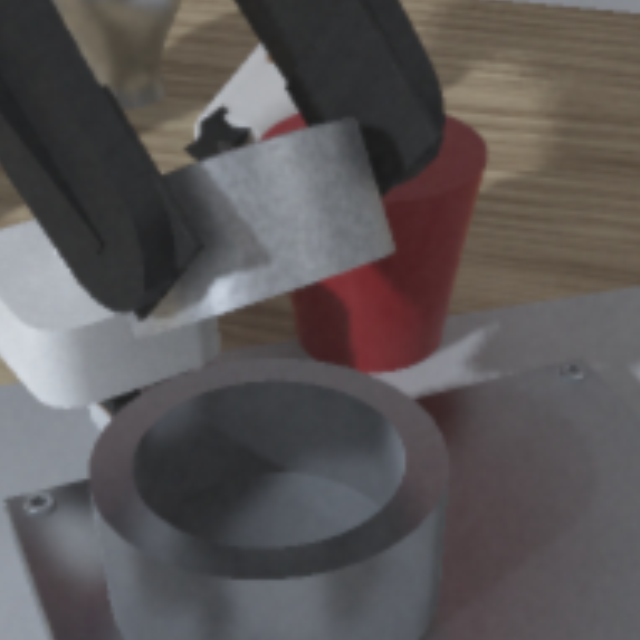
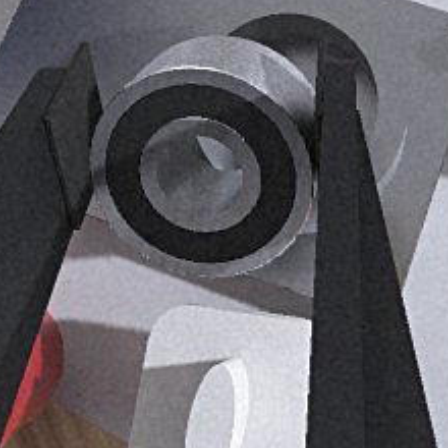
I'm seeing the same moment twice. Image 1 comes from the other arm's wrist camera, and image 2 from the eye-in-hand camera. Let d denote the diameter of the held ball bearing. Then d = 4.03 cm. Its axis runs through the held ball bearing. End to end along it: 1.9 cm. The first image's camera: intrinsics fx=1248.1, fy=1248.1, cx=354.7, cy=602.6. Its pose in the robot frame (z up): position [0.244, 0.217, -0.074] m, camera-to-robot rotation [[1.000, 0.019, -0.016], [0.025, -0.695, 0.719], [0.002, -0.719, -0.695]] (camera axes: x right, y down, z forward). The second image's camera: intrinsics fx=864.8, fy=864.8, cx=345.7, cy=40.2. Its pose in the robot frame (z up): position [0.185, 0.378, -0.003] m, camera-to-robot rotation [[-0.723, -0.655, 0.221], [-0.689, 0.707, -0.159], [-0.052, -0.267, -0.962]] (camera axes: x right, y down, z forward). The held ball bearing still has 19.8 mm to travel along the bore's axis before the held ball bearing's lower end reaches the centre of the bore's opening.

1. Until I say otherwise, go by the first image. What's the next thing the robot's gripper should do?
Swing the held ball bearing's rear end 16° right and 28° closer to the camera, pivoting on its leading end. Shift the held ball bearing 1 mm left and 14 mm closer to the camera. Then guide it straight in.
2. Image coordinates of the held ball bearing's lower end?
[265, 293]
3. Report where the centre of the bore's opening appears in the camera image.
[269, 458]
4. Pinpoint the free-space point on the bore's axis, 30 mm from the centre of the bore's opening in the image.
[259, 279]
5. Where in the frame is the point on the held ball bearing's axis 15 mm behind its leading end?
[231, 192]
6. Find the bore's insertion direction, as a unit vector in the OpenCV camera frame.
[0.00, 0.72, 0.69]
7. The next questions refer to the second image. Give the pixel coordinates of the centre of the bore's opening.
[284, 102]
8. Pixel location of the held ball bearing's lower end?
[225, 134]
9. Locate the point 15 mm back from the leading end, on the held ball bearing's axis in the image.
[205, 167]
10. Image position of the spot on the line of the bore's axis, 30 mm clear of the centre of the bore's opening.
[265, 70]
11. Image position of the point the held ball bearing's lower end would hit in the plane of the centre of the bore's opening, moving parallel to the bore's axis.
[242, 149]
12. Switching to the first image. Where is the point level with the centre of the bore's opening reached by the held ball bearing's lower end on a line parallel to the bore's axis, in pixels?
[271, 405]
